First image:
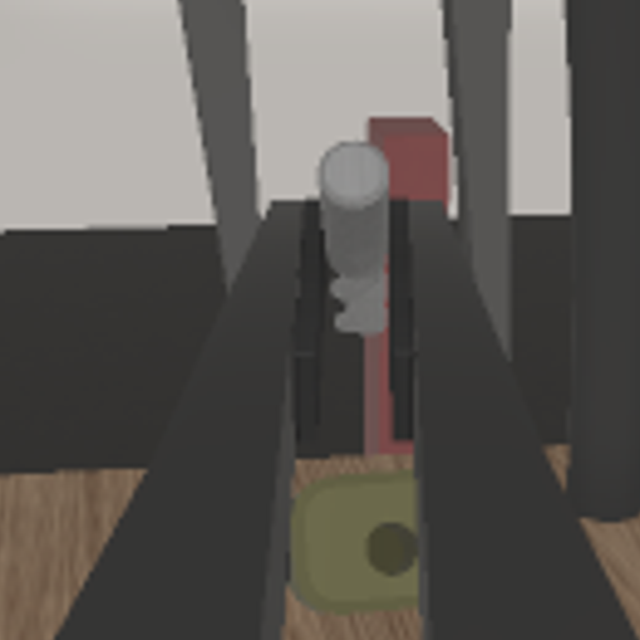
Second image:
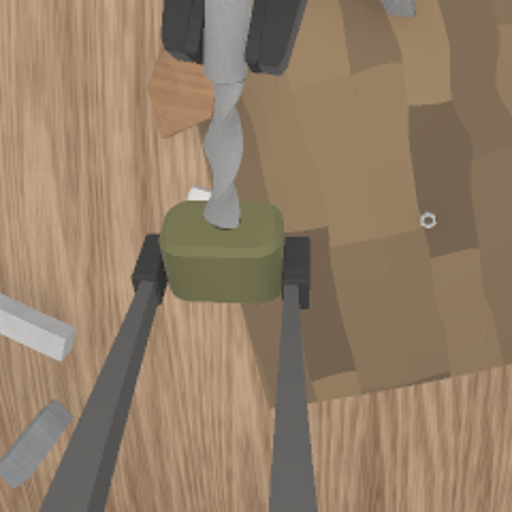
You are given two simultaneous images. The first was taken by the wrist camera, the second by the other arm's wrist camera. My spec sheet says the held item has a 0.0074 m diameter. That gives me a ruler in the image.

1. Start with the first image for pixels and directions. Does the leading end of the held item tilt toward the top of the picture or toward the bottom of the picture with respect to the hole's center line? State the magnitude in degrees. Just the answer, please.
Down, 4 degrees
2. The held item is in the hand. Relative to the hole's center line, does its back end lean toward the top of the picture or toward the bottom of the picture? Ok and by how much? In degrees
Up, 4 degrees
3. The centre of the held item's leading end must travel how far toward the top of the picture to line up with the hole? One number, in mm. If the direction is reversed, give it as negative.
-30.9
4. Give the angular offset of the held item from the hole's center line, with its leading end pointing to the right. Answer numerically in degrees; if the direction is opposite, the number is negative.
7
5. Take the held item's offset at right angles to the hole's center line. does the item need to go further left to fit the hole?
no
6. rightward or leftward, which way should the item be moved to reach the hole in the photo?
rightward
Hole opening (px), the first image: (392, 548)
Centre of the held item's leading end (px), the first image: (360, 322)
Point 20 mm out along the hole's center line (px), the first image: (411, 544)
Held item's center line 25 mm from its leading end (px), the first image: (358, 276)
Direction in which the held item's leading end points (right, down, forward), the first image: [0.01, 0.26, 0.97]
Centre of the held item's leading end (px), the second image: (221, 220)
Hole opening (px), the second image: (226, 219)
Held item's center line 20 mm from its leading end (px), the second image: (222, 147)
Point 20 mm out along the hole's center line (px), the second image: (218, 161)
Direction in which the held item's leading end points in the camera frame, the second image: [-0.12, 0.78, 0.61]
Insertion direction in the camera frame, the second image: [0.00, 0.83, 0.56]
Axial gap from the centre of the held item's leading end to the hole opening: 29.6 mm
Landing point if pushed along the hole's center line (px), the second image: (234, 311)
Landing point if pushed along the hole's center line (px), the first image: (338, 353)
